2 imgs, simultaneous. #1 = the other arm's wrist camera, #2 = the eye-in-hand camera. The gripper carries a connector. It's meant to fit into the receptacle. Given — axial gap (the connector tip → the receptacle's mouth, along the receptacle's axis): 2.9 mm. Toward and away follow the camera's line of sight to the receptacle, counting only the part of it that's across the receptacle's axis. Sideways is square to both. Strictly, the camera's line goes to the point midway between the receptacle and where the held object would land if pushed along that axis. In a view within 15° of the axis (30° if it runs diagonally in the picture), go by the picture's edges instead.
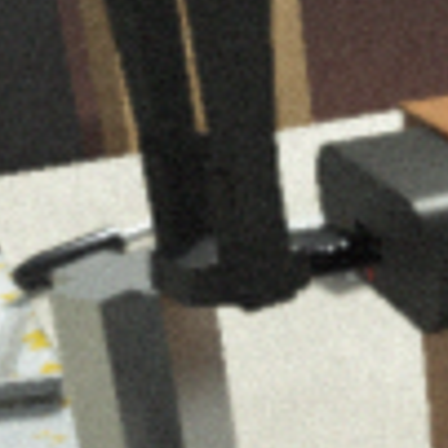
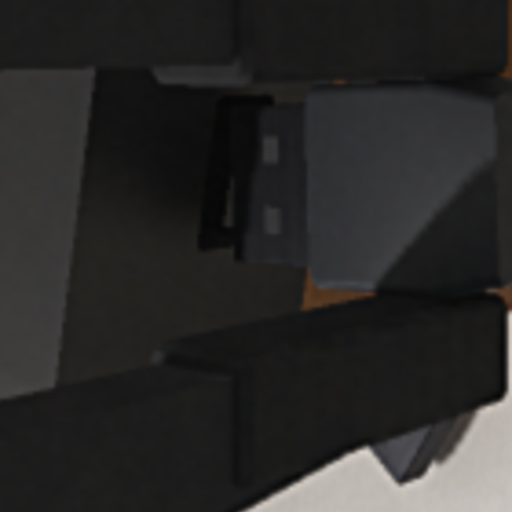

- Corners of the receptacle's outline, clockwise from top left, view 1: (353, 216), (380, 237), (384, 269), (357, 246)
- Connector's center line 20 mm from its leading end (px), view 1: (239, 265)
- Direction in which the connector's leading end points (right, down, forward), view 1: [0.77, -0.23, 0.60]
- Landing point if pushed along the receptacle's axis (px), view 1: (368, 241)
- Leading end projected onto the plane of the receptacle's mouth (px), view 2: (233, 172)
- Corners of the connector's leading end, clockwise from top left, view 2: (228, 106), (281, 104), (285, 254), (231, 262)
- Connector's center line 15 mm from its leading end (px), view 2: (374, 183)
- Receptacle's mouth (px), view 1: (368, 242)
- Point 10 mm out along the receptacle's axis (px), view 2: (318, 206)
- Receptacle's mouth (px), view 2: (236, 172)
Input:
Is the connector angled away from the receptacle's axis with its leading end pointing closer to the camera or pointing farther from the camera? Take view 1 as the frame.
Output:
Farther
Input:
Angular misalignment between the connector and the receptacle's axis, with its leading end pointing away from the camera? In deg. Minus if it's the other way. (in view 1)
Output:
+16
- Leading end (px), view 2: (257, 181)
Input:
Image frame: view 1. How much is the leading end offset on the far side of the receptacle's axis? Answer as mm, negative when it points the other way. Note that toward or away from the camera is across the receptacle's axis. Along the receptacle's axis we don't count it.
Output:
0
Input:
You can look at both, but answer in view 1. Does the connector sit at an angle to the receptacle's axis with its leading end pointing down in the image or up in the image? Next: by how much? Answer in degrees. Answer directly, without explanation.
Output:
0°
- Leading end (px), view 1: (350, 244)
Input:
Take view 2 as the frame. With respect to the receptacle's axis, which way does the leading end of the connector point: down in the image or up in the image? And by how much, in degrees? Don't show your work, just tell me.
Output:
12° down
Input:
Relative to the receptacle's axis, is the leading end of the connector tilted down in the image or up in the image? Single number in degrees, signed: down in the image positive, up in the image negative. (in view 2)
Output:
+12
